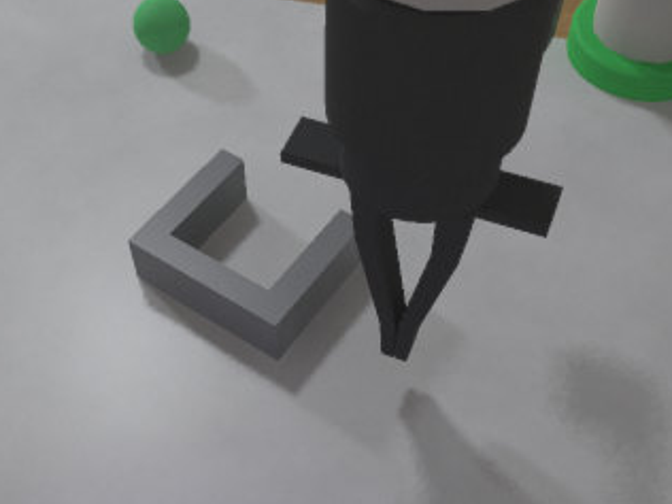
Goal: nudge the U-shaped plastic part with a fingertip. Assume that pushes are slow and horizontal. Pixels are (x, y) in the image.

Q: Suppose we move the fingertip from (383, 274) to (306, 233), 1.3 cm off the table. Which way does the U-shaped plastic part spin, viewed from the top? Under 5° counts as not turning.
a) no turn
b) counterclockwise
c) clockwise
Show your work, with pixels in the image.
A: In the image, it goes mostly left.
The center of mass is at (238, 261).
The push's line passes above the center of mass.
Pushing left, above the center of mass, turns it counterclockwise.
Answer: b
